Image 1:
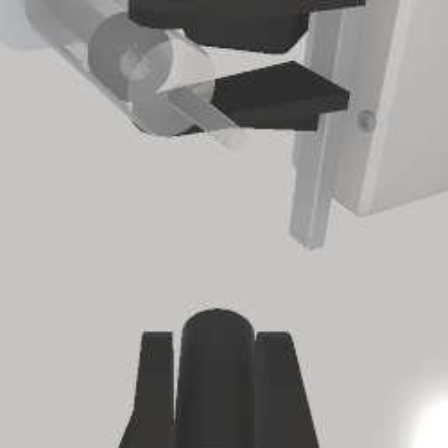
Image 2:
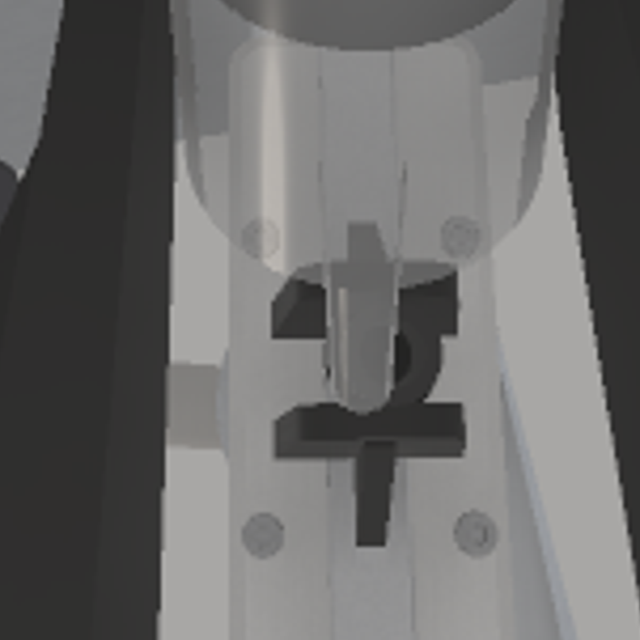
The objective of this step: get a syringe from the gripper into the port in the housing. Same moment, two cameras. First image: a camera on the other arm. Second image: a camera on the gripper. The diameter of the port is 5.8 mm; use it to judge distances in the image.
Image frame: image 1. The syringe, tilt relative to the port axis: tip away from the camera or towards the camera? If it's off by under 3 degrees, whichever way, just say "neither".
neither
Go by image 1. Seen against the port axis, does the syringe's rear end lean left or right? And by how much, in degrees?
left, 31.2 degrees
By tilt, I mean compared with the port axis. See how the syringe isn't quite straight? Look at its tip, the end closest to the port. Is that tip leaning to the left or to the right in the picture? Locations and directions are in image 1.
Right
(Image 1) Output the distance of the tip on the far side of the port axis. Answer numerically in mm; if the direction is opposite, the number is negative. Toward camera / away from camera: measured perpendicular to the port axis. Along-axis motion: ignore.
-4.0
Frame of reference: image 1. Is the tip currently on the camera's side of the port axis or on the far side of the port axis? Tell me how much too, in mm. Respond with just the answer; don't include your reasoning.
camera's side, 4.0 mm
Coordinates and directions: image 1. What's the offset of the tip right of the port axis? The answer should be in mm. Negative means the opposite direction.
2.6
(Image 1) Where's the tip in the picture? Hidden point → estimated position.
(238,141)
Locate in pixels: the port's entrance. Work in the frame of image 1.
(218,336)
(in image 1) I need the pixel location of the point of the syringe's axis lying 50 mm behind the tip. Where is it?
(117,47)
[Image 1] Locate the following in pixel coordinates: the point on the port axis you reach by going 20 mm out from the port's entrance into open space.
(220,242)
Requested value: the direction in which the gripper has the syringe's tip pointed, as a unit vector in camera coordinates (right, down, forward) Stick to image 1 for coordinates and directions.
[0.47, 0.56, -0.69]
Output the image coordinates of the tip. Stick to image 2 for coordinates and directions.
(361,384)
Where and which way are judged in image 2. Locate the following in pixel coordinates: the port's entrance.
(392,352)
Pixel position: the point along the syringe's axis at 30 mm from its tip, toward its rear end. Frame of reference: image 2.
(363,60)
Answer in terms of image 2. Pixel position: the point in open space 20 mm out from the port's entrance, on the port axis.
(404,348)
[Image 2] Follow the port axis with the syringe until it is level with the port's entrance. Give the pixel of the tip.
(347,382)
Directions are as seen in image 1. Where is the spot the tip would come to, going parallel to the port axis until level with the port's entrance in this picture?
(240,311)
